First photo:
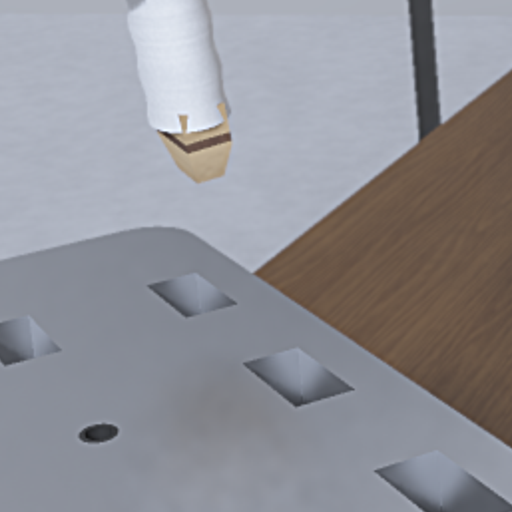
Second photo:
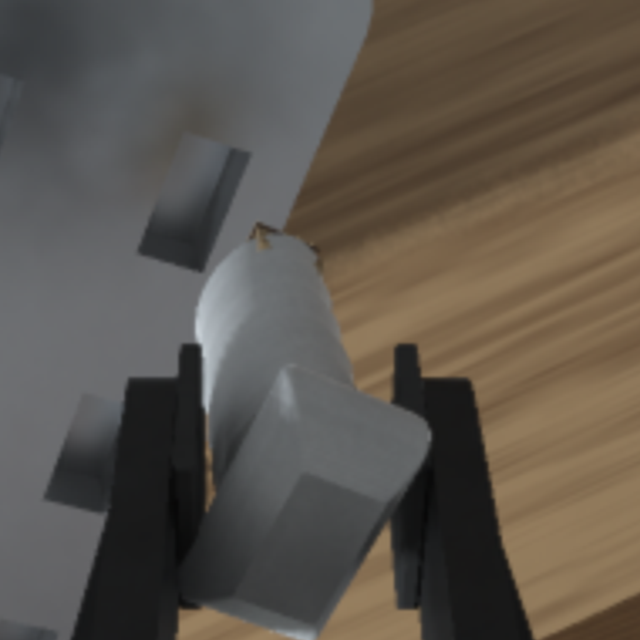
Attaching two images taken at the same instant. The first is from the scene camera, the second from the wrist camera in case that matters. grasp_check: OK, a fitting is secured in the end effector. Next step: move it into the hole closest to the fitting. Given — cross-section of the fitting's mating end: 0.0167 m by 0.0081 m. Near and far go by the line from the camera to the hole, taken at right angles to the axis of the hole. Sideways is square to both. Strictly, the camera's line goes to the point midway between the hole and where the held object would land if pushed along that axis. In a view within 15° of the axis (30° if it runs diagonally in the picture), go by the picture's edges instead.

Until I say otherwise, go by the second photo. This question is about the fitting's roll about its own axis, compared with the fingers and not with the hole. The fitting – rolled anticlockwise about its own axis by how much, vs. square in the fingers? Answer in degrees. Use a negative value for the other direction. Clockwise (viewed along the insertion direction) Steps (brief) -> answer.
Across its tip, its midline runs from [234, 265] to [270, 280]
Square in the fingers, that would run from [232, 274] to [272, 272]
So it's rolled about 26° clockwise
Answer: -26
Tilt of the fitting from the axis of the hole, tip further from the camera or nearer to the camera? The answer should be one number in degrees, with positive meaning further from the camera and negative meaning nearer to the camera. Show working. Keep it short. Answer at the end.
If it were straight, the fitting would be seen about 25° from end-on
It's seen about 22° from end-on
Its back end leans 25 - 22 = 3° nearer to the camera, so its tip points further from the camera
Answer: +3
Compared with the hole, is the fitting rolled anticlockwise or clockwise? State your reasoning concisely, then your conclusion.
Across its tip, its midline runs from [234, 265] to [270, 280]
Matched to the hole, that would run from [234, 267] to [271, 279]
So it's rolled about 4° clockwise
Answer: Clockwise
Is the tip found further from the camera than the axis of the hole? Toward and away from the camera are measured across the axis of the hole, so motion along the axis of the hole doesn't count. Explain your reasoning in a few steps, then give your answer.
The second photo: tip at [252, 273], hole at [193, 203]
The first photo: tip at [200, 172], hole at [191, 294]
Let g be the gap along the axis, d the offset away from the second photo's camera, and s the offset to the right in the second photo
s ≈ 3.5 mm
In the second photo it looks 10.8 mm out along the axis: 0.38 g + 0.93 d - 0.02 s = 10.8
In the first photo it looks 20.9 mm out along the axis: 0.93 g - 0.16 d + 0.33 s = 20.9
Solving: g = 21.7 mm, d = 2.8 mm
Answer: Yes
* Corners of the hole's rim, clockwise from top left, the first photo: [146, 285], [195, 272], [238, 304], [185, 317]
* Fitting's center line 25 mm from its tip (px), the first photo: [173, 37]
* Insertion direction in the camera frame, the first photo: [0.11, 0.97, 0.20]
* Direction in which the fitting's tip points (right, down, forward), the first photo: [0.19, 0.95, 0.24]
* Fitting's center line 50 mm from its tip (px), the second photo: [292, 469]
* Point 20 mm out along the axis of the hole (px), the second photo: [216, 260]
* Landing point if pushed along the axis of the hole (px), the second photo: [225, 211]
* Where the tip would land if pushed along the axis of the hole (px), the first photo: [213, 287]
